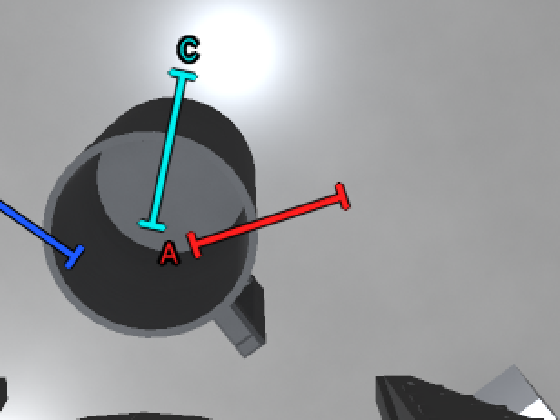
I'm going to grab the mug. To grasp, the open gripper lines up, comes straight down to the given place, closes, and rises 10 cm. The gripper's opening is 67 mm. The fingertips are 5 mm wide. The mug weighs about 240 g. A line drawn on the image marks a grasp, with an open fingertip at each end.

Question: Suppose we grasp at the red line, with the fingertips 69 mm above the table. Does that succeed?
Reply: Yes.
